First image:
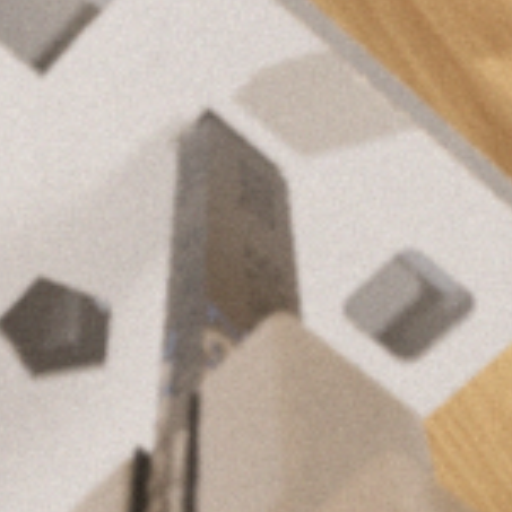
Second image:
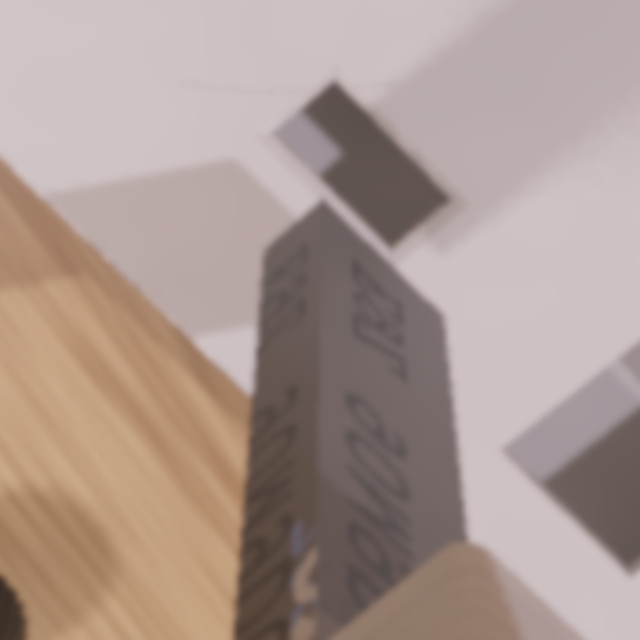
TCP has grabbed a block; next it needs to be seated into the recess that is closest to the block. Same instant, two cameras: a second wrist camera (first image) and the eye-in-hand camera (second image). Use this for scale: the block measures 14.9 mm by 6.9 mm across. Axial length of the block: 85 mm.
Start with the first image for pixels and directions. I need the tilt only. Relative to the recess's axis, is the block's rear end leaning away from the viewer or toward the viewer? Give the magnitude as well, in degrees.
0 deg

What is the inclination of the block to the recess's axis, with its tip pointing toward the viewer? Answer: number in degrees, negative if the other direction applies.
0

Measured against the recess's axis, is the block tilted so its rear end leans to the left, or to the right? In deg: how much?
0 deg

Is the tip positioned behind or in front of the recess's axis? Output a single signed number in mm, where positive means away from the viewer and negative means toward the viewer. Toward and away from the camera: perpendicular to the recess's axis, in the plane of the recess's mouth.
-5

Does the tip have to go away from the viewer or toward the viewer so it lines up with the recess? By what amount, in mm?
5 mm away
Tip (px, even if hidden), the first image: (233,161)
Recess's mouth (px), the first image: (230,158)
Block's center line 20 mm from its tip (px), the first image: (234,226)
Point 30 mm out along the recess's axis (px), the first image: (231,252)
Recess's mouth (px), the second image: (362,170)
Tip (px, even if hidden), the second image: (354,277)
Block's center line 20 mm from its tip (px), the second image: (356,387)
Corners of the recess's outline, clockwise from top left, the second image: (271,136), (334,82), (453,204), (390,256)
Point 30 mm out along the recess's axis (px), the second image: (367,316)
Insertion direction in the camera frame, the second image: [0.00, -0.37, 0.93]
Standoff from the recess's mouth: 12 mm
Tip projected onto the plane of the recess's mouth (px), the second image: (353,222)
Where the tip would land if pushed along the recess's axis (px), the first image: (232,128)

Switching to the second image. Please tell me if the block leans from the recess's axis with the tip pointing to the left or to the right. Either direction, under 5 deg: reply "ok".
ok
